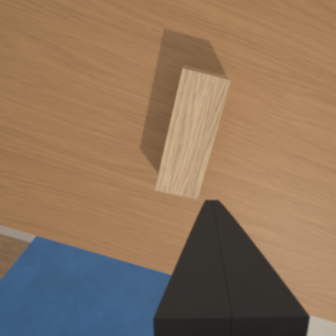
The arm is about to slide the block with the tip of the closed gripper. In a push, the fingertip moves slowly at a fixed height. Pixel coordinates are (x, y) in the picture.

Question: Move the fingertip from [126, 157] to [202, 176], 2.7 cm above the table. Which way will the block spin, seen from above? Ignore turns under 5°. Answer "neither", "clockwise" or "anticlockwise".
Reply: anticlockwise
